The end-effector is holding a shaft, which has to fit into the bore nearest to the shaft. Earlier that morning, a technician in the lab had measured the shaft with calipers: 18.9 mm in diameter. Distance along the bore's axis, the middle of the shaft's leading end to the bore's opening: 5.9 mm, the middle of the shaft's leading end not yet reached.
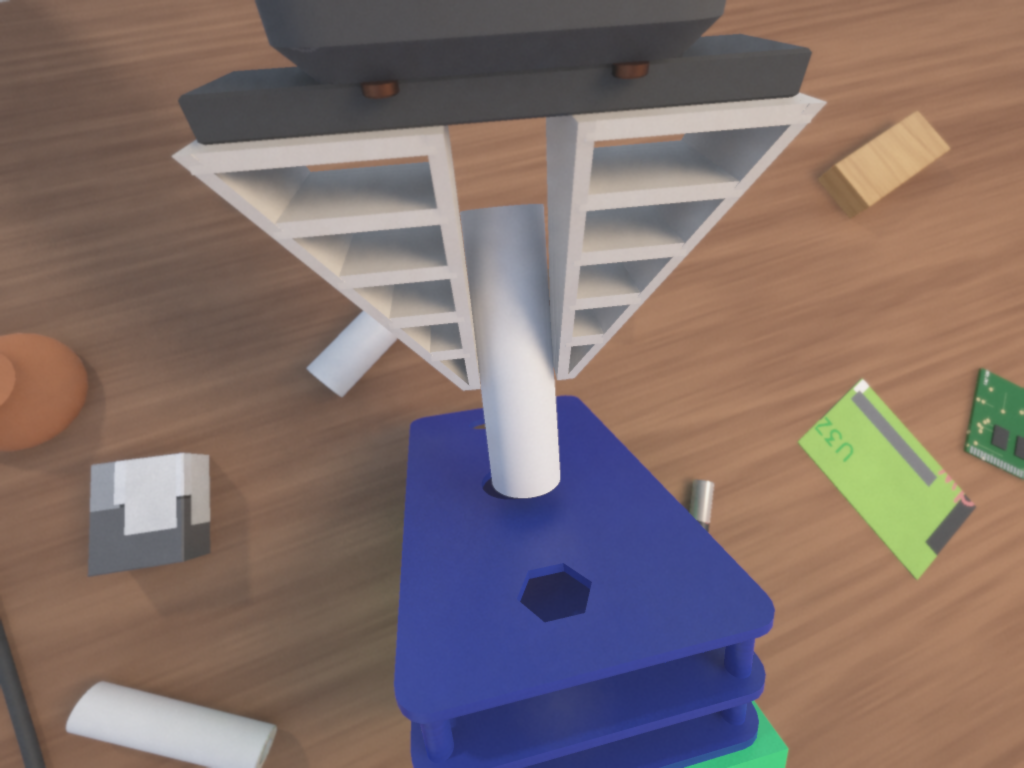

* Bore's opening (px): [513, 480]
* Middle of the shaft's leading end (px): [526, 478]
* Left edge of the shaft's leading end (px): [492, 481]
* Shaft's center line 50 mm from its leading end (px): [509, 297]
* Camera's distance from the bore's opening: 13.7 cm
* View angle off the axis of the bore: 58 deg
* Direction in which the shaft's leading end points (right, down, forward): [0.09, 0.94, 0.33]
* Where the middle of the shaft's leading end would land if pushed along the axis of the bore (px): [527, 496]
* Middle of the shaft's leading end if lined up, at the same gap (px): [512, 463]
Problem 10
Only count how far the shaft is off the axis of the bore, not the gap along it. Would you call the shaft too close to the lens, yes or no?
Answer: Yes
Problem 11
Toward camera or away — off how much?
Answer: 9 mm toward the camera.
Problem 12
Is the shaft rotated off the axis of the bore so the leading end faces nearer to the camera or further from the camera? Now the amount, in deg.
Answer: 0 deg
